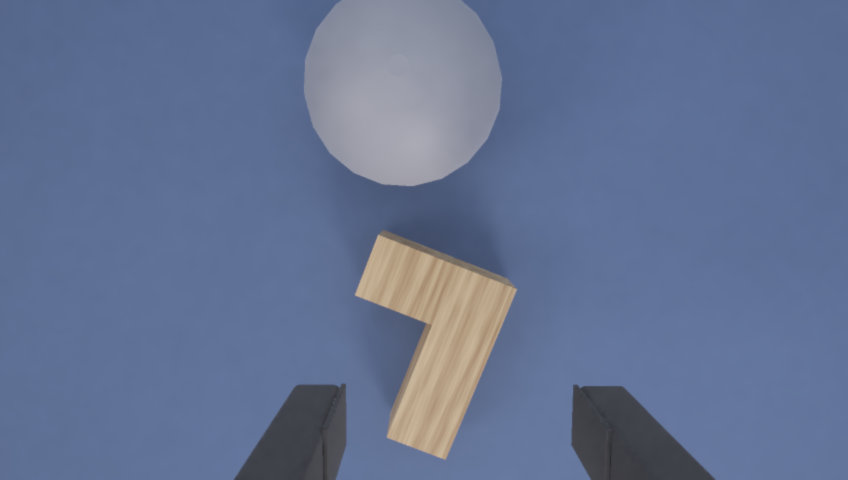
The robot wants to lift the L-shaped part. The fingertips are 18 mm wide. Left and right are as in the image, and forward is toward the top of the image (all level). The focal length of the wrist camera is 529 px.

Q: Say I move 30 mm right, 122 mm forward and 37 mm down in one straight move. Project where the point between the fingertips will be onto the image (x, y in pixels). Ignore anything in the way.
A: [544, 16]

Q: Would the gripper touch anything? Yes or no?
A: Yes

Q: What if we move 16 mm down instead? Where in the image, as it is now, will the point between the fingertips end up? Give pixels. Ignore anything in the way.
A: [455, 392]

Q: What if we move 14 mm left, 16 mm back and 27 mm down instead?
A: [413, 425]

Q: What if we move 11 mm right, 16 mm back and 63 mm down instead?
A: [475, 385]

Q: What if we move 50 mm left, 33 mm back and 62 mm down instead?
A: [326, 427]
